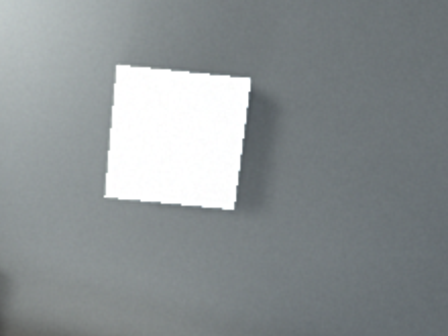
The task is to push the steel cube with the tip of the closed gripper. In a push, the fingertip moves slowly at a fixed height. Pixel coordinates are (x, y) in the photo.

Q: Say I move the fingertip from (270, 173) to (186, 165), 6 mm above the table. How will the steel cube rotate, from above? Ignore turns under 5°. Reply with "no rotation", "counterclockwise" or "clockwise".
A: clockwise
